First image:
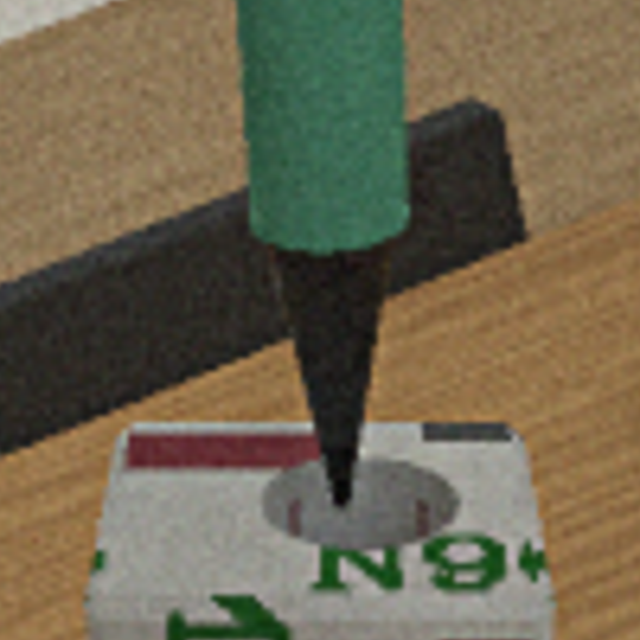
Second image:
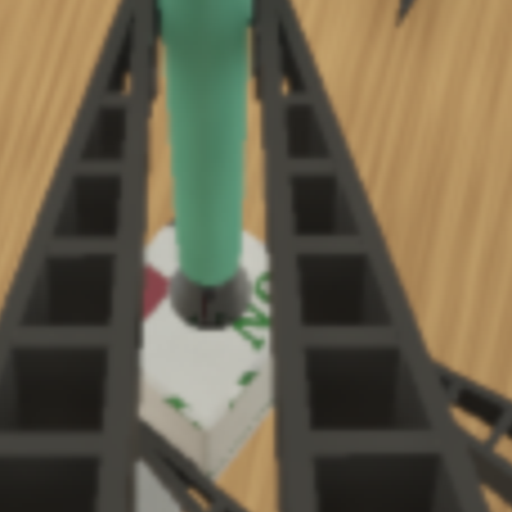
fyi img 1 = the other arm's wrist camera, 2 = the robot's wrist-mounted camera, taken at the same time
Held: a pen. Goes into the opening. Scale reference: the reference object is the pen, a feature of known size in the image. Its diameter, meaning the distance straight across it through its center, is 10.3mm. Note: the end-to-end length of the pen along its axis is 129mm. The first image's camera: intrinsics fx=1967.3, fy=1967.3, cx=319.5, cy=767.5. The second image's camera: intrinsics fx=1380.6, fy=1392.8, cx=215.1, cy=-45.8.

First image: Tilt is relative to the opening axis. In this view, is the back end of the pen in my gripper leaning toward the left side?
Yes
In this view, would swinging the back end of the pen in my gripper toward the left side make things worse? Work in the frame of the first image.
Yes
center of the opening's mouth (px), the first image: [359, 501]
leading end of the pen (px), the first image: [341, 505]
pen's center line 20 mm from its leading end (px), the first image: [330, 239]
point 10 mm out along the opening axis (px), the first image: [361, 372]
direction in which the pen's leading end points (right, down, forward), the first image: [0.05, 0.80, 0.60]
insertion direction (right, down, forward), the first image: [0.00, 0.82, 0.58]
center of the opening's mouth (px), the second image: [210, 291]
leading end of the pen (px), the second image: [209, 299]
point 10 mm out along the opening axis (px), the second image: [210, 267]
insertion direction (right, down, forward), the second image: [0.00, 0.59, 0.81]
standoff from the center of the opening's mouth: 0.2 mm
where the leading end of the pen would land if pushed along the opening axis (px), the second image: [209, 299]
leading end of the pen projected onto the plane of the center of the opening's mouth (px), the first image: [341, 507]
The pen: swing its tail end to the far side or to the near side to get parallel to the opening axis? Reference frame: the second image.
far side
